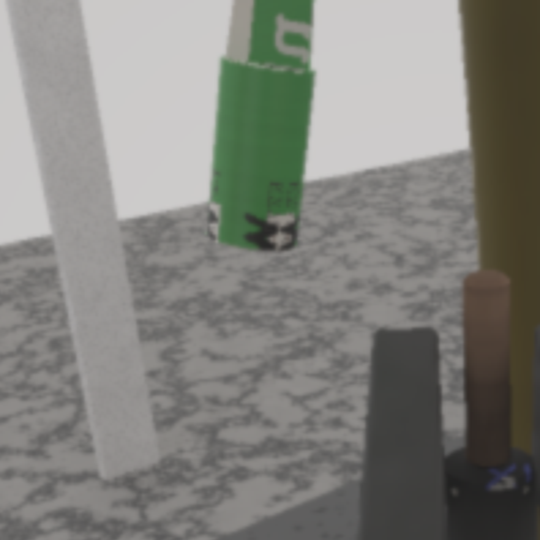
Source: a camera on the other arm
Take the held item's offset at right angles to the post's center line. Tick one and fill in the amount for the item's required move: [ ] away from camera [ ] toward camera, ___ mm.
Toward camera, 13.7 mm
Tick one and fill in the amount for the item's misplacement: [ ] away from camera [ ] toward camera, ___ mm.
Away from camera, 13.7 mm
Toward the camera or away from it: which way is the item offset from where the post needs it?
Away
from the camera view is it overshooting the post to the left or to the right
to the left
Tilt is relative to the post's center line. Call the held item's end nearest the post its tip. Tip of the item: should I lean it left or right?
Right.
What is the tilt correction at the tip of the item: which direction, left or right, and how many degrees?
Right, 10°
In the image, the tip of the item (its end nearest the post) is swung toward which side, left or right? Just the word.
left
